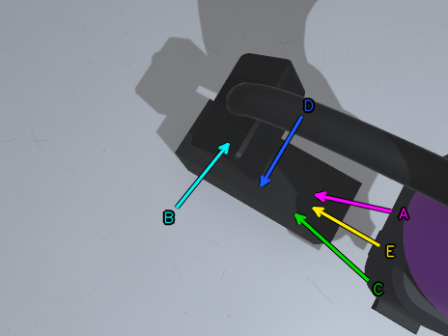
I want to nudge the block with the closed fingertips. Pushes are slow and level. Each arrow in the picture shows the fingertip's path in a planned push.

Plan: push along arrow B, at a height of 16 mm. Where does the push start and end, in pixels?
From (177, 206) to (227, 144)

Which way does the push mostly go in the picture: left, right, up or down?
up

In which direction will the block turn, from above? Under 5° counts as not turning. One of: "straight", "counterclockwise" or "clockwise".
clockwise
